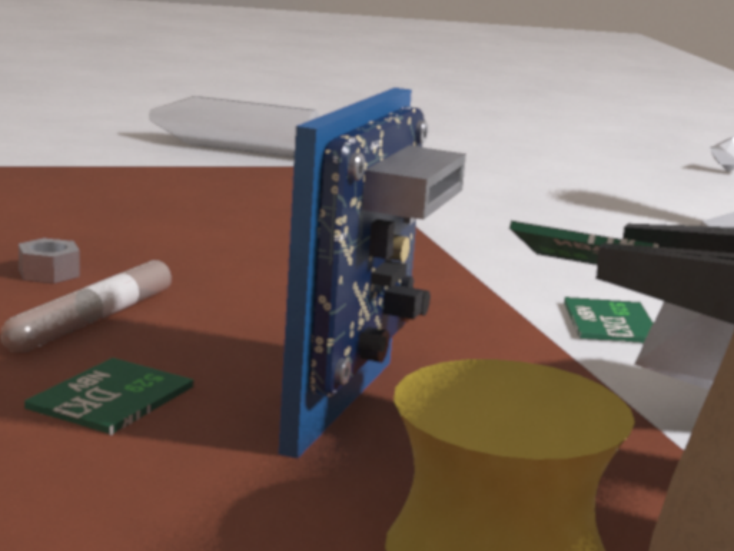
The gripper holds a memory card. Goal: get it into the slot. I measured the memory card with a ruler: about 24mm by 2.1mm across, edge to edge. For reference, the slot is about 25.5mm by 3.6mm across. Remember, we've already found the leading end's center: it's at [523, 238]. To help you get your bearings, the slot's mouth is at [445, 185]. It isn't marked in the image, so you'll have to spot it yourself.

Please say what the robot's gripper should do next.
Tilt the memory card's back end 6.5° away from the camera, pivoting on its leading end. Roll it 27.1° counterclockwise, as seen from its back end. Shift the memory card 9 mm up in the image and 6 mm toward the camera. Then push it straight in.

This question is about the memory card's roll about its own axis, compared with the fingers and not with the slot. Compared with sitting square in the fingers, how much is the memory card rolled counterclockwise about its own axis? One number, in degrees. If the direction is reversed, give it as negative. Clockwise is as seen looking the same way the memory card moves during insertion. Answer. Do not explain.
-27.1
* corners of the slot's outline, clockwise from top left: [429, 188], [462, 166], [460, 181], [428, 205]
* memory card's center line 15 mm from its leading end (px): [588, 249]
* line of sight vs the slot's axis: 75.3°
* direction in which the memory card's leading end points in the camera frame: [-0.91, -0.17, 0.38]
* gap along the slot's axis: 18 mm
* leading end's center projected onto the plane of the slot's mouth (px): [446, 225]
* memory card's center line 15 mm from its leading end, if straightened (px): [590, 248]
